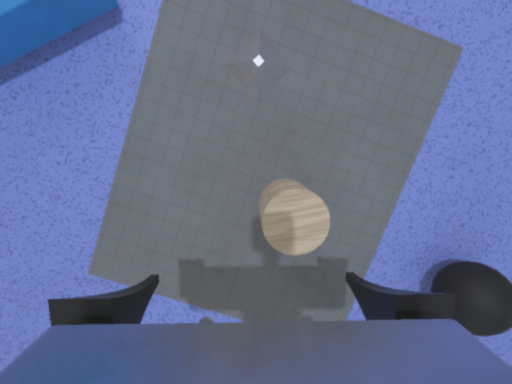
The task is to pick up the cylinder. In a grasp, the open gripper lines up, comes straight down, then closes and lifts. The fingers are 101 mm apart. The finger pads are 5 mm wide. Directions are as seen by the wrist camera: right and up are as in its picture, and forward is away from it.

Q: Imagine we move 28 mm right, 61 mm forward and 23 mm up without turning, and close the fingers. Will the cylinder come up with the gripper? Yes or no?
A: Yes
